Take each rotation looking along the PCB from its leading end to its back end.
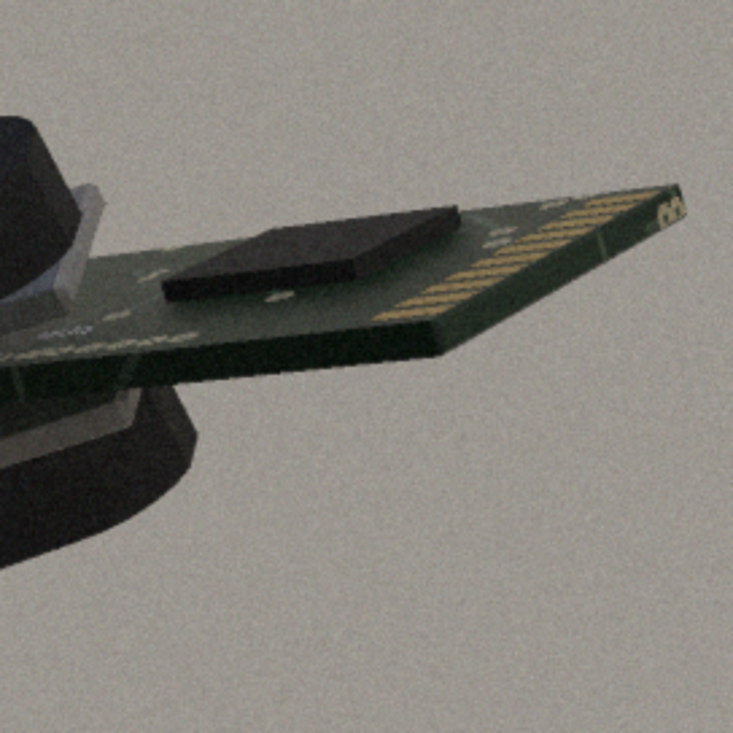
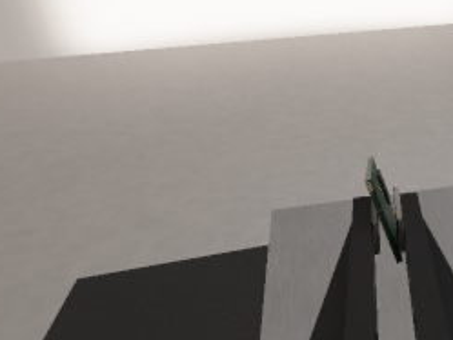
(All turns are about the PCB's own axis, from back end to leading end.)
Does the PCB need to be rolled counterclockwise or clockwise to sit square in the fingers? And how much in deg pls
17 deg counterclockwise

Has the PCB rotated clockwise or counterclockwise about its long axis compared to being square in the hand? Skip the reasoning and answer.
Clockwise
